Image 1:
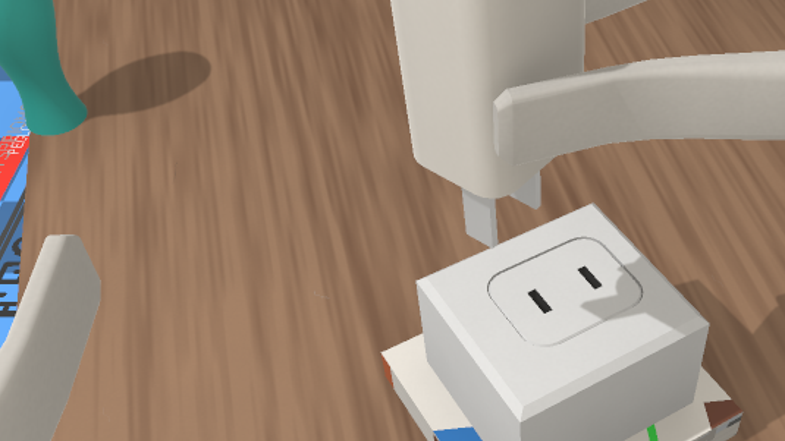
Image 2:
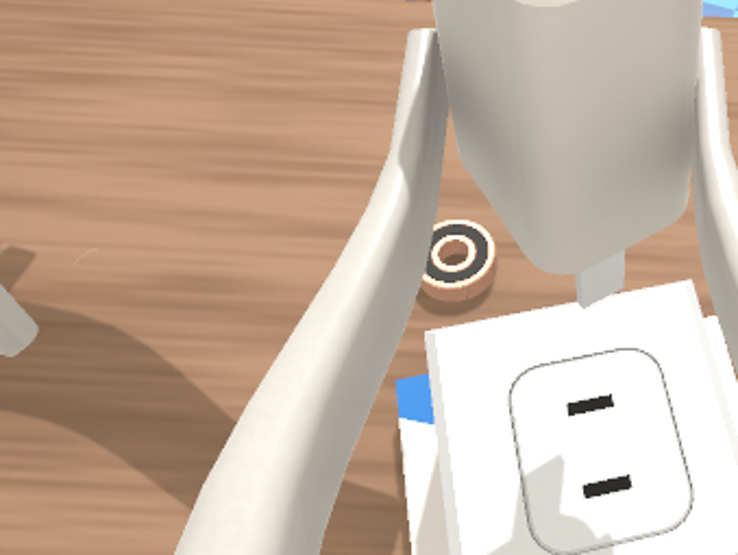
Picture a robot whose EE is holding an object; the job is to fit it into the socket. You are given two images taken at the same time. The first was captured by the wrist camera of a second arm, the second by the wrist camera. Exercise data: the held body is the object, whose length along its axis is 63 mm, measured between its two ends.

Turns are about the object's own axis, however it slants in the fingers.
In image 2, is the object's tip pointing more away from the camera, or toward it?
Away
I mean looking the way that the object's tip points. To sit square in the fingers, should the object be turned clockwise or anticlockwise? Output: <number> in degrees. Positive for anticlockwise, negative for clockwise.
-31.5
